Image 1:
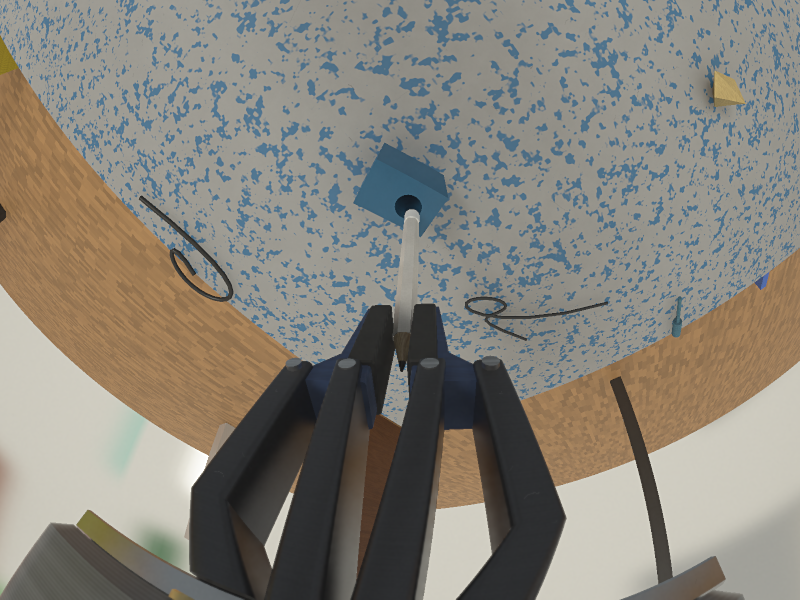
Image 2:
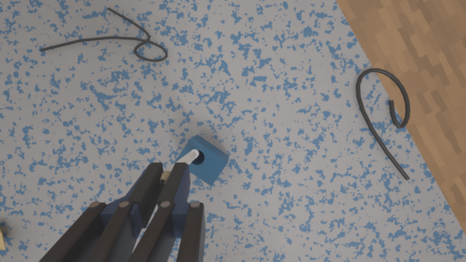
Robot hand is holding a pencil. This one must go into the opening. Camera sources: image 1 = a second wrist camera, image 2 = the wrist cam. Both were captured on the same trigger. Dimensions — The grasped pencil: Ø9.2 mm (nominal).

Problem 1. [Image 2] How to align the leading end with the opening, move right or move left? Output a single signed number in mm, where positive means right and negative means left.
+2.0

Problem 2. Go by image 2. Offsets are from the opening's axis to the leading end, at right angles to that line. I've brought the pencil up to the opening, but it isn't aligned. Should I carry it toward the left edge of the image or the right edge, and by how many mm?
The right edge, 2.0 mm

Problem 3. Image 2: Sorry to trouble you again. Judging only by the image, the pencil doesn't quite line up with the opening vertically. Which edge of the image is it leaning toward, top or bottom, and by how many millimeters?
Top, 5.1 mm

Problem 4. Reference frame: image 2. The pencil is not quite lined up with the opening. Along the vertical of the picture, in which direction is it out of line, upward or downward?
Upward

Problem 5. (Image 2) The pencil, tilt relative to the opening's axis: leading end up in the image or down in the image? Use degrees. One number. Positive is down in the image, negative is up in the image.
0
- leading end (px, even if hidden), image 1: x=412, y=215
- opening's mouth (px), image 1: x=408, y=207
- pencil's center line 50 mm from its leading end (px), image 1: x=409, y=259
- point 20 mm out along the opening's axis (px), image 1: x=406, y=221
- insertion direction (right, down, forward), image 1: [0.06, -0.66, 0.75]
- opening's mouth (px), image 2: x=197, y=157
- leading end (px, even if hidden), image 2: x=194, y=153
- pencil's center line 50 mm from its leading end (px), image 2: x=184, y=161
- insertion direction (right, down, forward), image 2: [0.00, -0.07, 1.00]
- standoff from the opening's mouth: 1.5 mm
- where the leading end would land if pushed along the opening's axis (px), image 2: x=195, y=153
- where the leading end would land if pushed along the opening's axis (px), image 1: x=412, y=214
